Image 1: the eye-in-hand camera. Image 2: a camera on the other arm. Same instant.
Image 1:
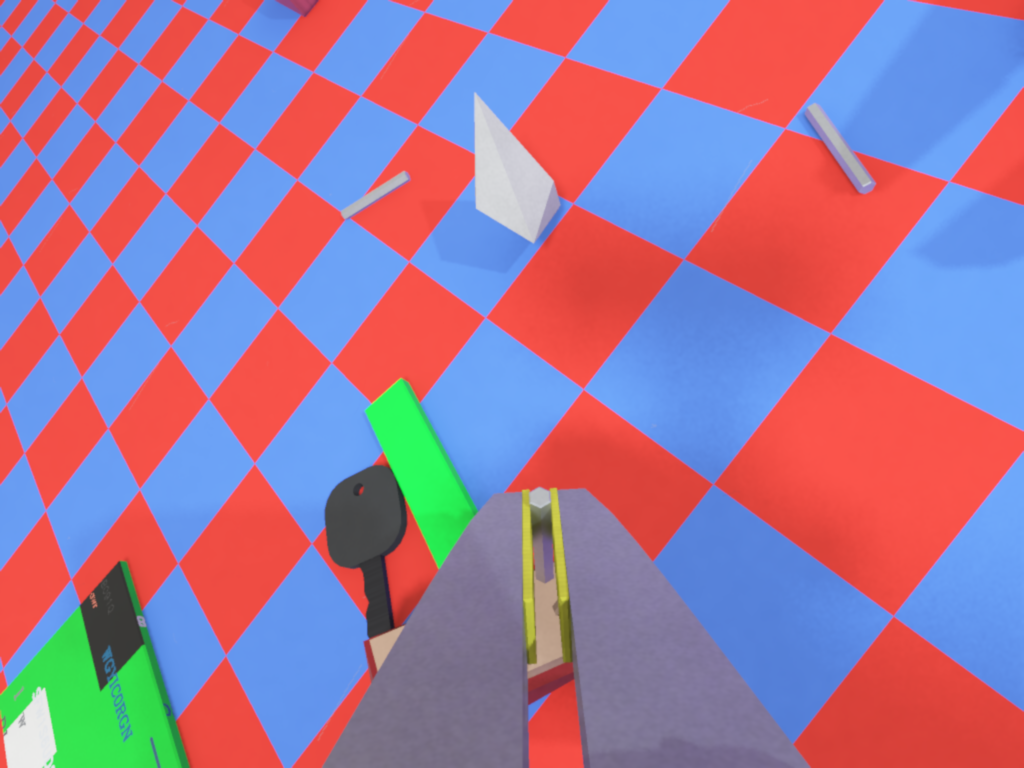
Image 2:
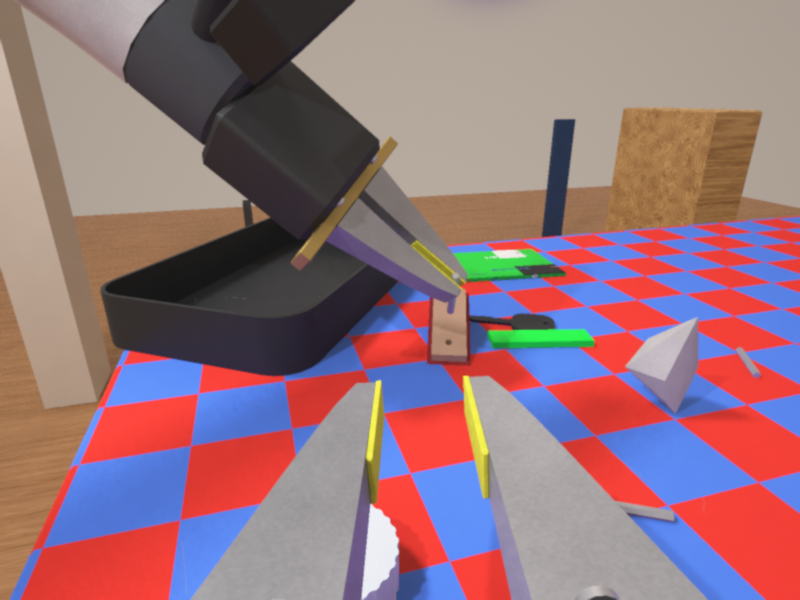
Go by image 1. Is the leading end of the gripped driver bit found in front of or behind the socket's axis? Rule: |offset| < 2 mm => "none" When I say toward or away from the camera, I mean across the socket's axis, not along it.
none

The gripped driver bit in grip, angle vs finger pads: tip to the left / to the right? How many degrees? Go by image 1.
0 degrees

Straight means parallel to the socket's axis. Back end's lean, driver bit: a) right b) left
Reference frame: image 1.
a

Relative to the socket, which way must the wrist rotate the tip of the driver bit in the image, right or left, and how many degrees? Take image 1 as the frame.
Right, 3 degrees

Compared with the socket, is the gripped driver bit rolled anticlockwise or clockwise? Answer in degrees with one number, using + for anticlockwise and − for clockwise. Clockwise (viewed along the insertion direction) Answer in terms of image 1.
-19

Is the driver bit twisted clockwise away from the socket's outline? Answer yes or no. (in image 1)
Yes

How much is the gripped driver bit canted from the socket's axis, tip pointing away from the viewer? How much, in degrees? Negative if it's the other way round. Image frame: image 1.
-4
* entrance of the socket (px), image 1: (561, 607)
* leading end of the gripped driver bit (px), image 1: (544, 574)
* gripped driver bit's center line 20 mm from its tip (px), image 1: (541, 526)
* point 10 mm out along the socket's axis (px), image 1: (559, 593)
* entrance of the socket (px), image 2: (448, 342)
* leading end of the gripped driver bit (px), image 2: (450, 311)
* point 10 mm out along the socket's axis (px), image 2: (449, 331)
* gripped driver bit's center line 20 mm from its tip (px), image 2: (453, 288)
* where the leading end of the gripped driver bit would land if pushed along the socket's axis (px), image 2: (448, 338)
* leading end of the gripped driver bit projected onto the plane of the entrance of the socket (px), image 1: (551, 611)

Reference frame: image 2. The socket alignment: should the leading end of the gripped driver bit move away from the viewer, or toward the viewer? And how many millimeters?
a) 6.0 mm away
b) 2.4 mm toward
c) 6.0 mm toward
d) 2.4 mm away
b

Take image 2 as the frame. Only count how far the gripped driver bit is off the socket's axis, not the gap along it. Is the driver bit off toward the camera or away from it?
away
